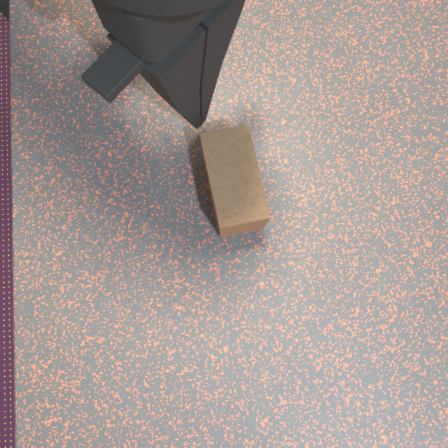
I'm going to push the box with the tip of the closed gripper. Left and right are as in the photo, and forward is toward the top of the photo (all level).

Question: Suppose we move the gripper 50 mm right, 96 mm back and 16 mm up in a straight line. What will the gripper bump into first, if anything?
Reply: The box
